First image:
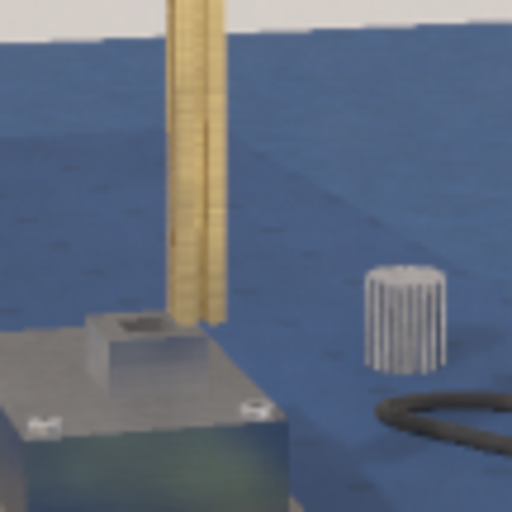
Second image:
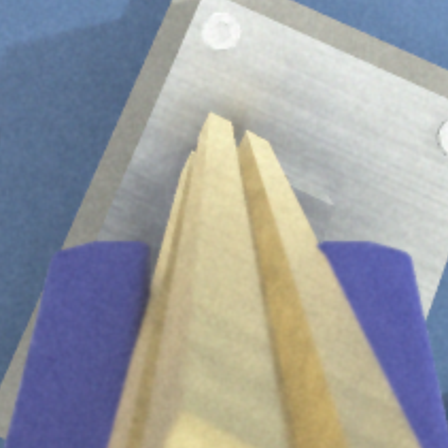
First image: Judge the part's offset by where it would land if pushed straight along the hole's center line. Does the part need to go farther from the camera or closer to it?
Farther from the camera, by 8.4 mm.
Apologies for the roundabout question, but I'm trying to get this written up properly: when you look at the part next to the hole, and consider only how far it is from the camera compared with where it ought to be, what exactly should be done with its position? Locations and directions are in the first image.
Move it farther from the camera
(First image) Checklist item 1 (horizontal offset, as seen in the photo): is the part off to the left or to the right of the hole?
Right
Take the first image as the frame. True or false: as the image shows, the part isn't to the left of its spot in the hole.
True
